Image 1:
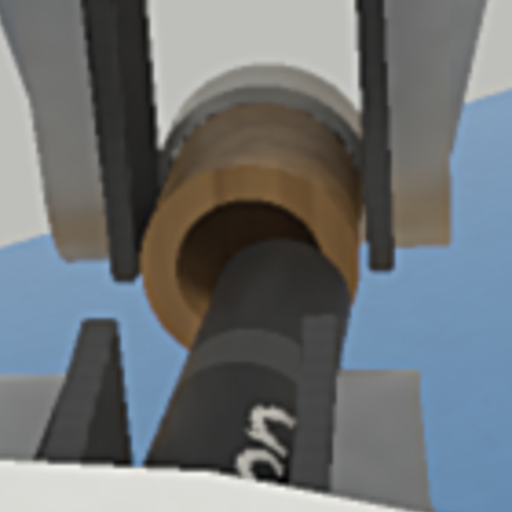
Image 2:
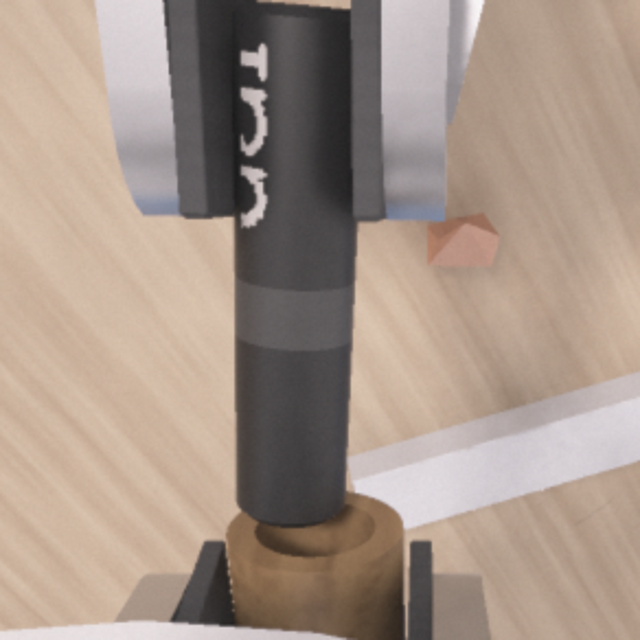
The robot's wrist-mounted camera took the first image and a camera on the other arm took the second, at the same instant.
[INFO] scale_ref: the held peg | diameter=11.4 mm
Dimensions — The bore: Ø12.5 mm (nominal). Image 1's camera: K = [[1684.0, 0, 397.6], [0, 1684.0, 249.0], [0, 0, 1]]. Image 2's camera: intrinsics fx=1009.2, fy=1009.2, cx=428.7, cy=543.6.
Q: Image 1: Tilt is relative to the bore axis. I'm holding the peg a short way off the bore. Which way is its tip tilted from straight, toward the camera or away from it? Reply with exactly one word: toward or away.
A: toward

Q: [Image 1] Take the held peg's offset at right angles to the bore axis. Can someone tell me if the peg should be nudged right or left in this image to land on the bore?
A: It should be nudged left.

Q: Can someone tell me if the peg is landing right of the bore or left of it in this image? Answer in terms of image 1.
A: It's landing right of it.

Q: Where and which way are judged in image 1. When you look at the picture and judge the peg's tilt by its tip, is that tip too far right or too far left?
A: The tip is too far right.

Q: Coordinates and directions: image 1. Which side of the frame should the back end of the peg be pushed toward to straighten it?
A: Right

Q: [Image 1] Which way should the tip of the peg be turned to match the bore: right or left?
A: Left

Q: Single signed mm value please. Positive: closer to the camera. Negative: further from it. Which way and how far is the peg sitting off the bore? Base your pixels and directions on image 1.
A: -1.7

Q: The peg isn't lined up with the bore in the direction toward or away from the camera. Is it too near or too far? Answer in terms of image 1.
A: Too far

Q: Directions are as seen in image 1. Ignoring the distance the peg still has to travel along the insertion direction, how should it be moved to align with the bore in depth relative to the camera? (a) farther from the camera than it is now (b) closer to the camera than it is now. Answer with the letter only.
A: b
